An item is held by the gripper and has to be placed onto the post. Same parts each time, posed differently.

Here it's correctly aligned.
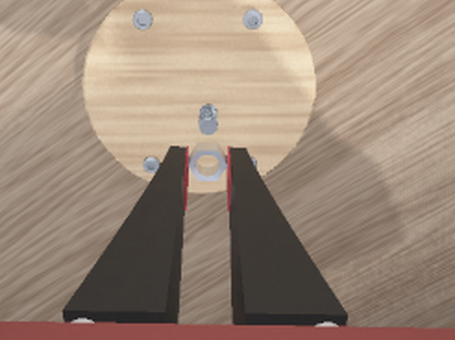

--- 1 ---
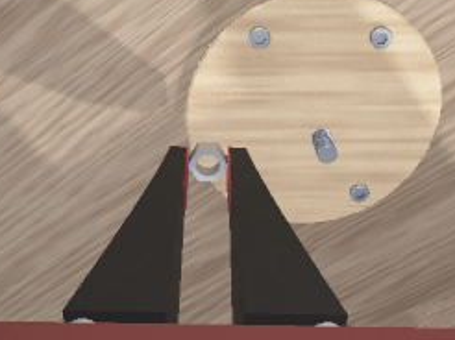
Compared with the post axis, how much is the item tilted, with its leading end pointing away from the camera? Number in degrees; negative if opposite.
0

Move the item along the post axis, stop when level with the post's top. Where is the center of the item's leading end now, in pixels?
[207, 155]

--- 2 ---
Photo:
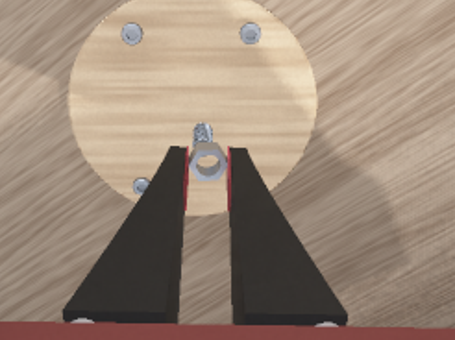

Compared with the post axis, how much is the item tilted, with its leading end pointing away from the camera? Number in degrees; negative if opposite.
0

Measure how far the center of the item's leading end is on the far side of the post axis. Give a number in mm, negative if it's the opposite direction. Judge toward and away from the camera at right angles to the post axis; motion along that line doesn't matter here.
0.0

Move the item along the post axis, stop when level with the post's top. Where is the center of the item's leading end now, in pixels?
[207, 148]

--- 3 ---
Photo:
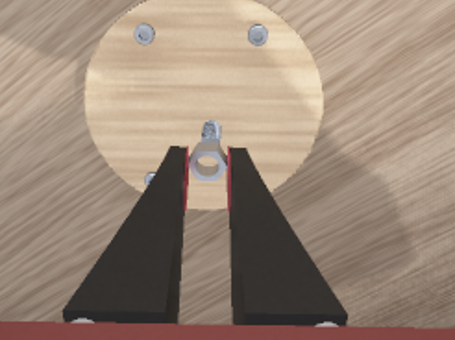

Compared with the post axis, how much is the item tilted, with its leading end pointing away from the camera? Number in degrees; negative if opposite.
-3

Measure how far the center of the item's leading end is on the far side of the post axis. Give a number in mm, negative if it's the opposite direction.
-2.5

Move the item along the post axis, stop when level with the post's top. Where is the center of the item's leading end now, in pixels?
[210, 137]

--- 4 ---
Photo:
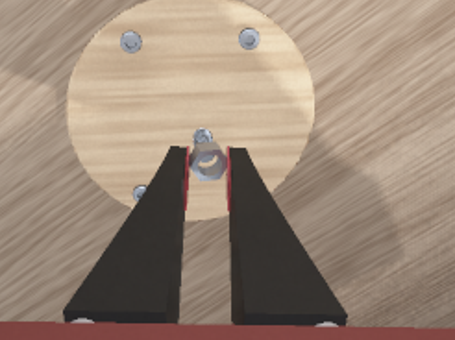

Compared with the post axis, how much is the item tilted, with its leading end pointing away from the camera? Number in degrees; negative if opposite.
-2

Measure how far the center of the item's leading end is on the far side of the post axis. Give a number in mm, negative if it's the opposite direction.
-1.7

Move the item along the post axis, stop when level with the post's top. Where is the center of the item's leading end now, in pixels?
[205, 149]

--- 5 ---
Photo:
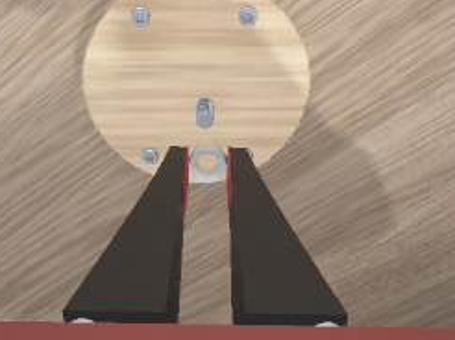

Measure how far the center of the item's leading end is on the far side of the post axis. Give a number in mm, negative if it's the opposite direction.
-1.7

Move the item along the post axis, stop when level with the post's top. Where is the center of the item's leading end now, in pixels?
[208, 116]

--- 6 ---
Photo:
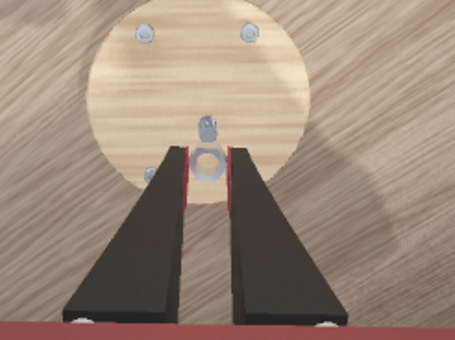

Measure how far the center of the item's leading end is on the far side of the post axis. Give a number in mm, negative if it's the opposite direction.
-3.5

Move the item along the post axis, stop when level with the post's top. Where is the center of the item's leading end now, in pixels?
[207, 125]

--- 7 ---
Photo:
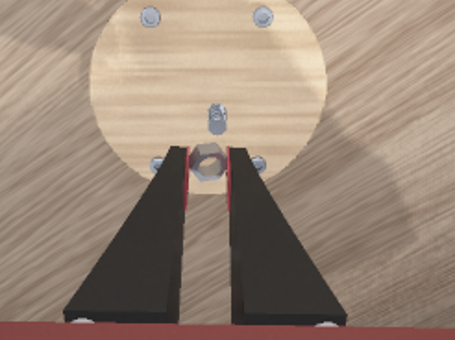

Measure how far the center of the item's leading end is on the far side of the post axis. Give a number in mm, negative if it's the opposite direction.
1.5

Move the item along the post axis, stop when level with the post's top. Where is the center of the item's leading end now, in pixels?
[206, 131]
